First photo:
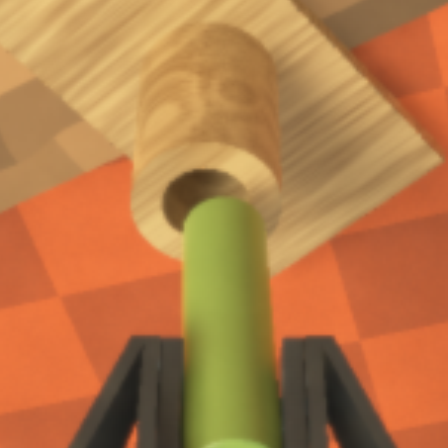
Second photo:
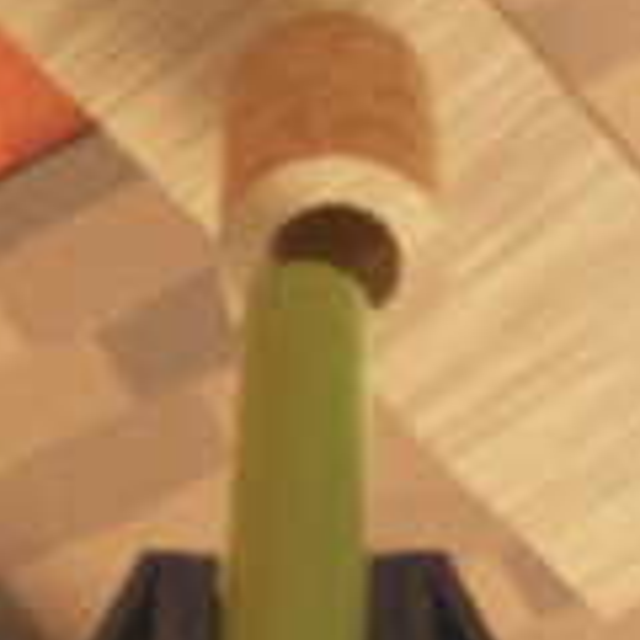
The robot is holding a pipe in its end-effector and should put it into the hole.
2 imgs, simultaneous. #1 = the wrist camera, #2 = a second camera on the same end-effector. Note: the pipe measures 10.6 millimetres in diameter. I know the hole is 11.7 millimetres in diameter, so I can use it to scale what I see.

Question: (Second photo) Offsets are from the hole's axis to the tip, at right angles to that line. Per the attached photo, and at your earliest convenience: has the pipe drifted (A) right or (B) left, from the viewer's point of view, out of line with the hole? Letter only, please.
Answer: B
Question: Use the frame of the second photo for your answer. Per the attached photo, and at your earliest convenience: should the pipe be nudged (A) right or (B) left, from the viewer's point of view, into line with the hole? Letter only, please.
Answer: A
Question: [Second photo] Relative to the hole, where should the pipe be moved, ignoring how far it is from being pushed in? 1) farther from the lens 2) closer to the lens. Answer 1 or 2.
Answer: 2
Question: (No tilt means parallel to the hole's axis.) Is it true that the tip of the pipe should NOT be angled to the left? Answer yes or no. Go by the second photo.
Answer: no
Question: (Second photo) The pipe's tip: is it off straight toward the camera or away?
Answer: Toward, by 7°.
